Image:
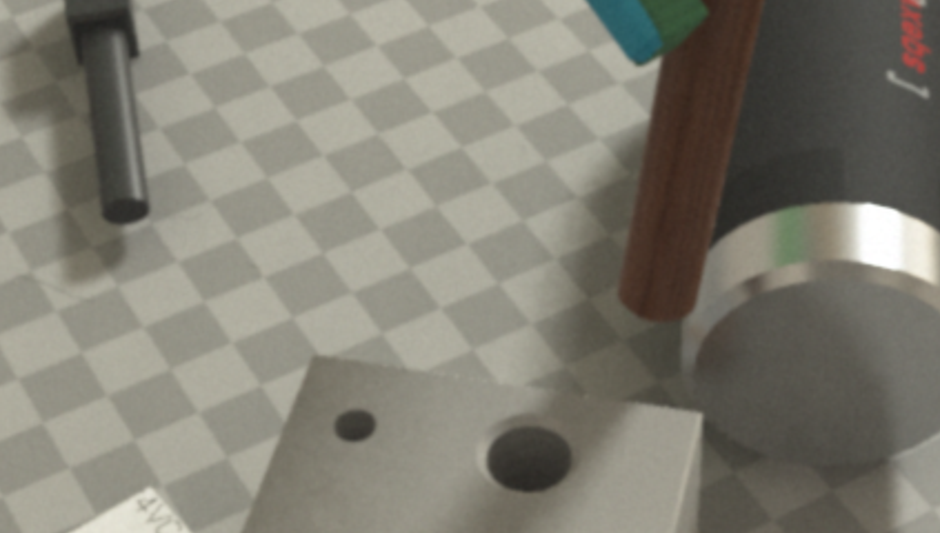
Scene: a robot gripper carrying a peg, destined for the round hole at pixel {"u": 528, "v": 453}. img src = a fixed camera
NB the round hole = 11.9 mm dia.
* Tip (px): (655, 304)
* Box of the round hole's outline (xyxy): [485, 420, 572, 486]
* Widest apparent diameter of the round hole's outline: 87 px
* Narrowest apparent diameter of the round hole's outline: 66 px
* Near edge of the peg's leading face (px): (656, 322)
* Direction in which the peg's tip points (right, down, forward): [-0.14, 0.72, 0.68]
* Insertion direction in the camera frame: [0.01, 0.63, 0.78]
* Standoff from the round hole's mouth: 1.0 mm
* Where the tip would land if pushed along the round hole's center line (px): (654, 309)
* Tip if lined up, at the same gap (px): (528, 448)
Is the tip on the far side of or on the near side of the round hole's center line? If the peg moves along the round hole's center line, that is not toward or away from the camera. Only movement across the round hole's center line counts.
Far side
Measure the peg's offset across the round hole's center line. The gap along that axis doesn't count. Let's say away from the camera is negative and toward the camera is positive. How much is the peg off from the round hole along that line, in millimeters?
-26.8 mm
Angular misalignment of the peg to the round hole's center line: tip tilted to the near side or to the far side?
Near side
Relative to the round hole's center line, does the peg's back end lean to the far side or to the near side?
Far side
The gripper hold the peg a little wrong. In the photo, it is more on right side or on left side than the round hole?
Right side
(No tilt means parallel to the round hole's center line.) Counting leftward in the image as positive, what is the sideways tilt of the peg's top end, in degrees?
-9°
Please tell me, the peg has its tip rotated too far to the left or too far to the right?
Too far to the left.
